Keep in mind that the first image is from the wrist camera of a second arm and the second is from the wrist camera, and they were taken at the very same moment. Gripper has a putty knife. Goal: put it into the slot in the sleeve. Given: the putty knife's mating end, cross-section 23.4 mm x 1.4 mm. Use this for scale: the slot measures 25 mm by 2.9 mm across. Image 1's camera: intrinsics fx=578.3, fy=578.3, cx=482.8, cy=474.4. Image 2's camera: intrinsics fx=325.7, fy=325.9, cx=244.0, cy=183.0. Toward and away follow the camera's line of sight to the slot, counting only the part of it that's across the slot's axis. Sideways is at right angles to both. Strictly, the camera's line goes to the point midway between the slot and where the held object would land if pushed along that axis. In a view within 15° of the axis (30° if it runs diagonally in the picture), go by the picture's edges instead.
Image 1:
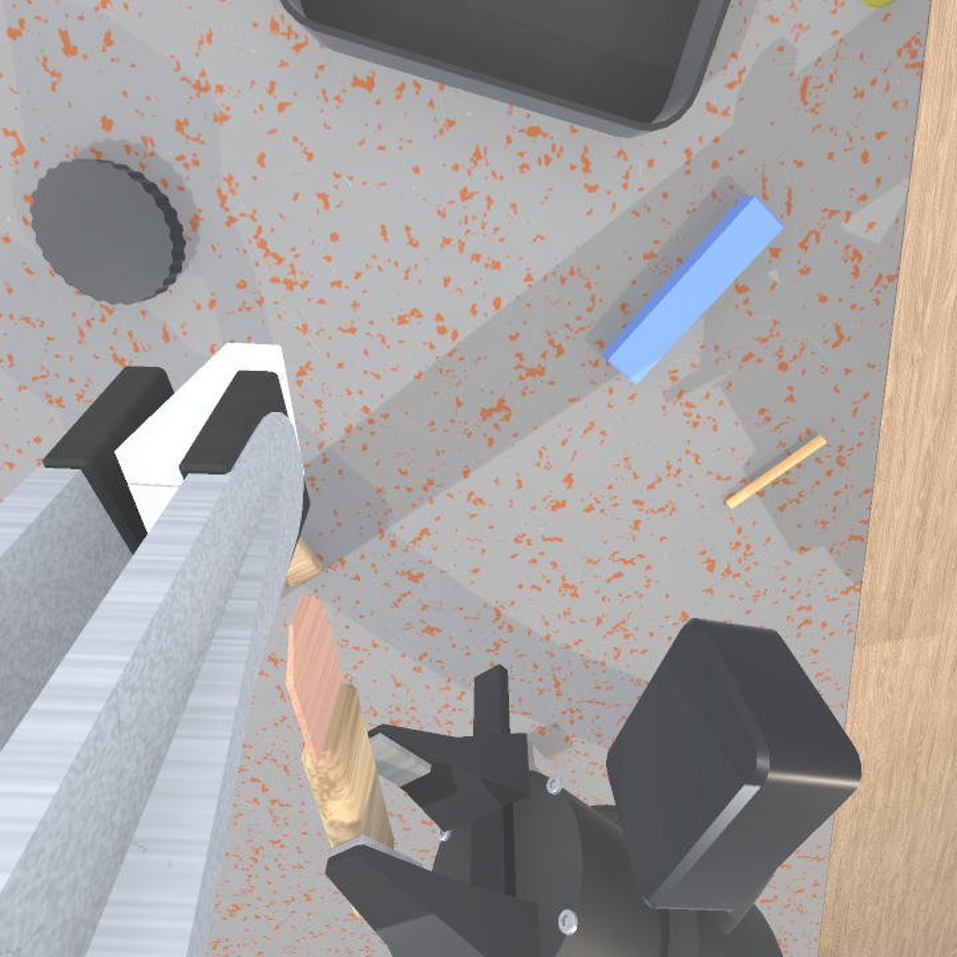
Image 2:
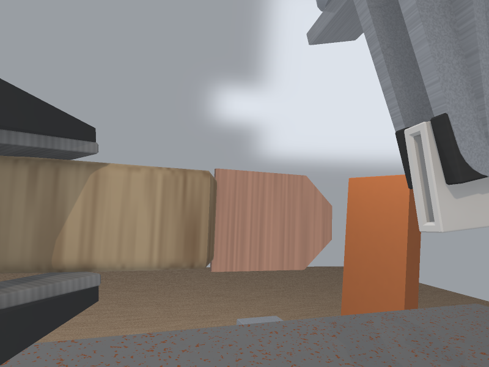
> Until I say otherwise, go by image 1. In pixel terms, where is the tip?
[297, 609]

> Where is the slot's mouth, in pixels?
[248, 529]

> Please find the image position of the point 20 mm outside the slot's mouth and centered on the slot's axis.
[271, 615]

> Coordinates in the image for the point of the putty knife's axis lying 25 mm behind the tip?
[323, 696]

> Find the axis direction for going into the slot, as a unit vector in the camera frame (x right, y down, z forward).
[0.03, -0.81, -0.58]

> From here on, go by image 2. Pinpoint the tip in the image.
[331, 222]

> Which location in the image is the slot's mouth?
[421, 178]

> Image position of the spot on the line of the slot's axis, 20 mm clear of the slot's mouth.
[358, 183]

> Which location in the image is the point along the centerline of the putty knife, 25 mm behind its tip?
[239, 220]

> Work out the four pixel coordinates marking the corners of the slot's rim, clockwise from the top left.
[411, 136], [418, 134], [432, 222], [424, 222]

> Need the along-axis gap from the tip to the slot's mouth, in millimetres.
29 mm

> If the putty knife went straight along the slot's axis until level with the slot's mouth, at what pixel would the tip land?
[427, 212]

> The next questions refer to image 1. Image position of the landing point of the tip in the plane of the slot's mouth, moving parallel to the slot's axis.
[270, 492]

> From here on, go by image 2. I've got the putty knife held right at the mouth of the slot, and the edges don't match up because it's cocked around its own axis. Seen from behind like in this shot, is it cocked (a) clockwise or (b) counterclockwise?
a

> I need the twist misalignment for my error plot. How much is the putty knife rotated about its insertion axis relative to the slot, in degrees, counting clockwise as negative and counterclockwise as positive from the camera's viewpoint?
-3°

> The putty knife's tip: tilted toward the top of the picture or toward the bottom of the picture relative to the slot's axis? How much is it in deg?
down, 7°

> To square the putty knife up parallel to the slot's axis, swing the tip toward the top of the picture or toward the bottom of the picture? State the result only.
up

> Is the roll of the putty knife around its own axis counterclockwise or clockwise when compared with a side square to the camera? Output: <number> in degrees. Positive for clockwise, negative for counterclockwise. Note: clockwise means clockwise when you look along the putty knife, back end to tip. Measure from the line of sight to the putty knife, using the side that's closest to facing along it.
2

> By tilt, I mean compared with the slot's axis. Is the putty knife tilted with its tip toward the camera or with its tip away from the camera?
It's tilted 6° with its tip away from the camera.
